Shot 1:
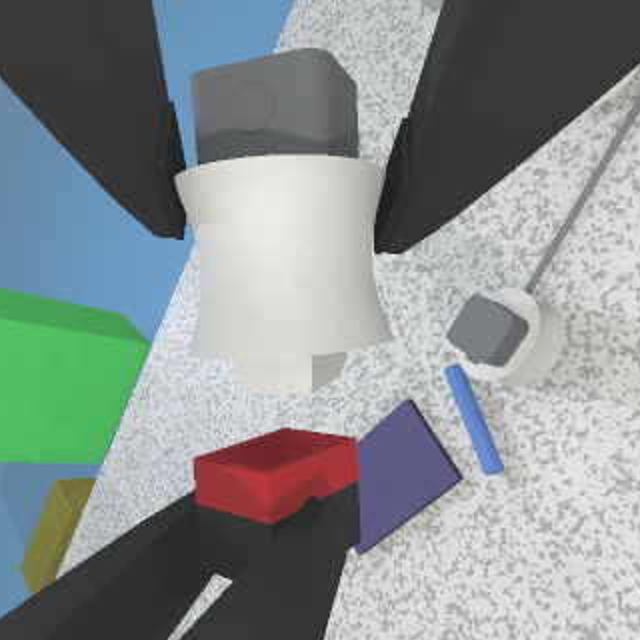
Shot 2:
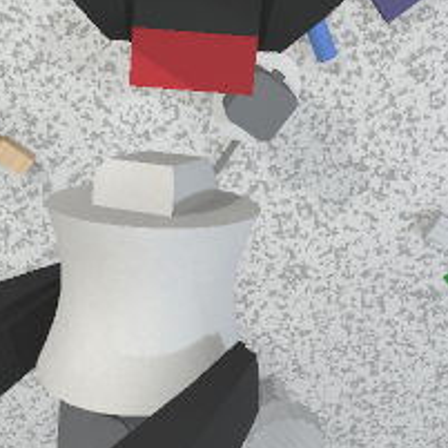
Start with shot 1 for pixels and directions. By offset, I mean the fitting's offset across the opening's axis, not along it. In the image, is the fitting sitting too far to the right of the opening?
Yes
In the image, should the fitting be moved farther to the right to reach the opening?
No
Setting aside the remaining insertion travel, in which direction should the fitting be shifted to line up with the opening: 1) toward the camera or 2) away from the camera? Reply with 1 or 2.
2
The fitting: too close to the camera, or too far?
Too close
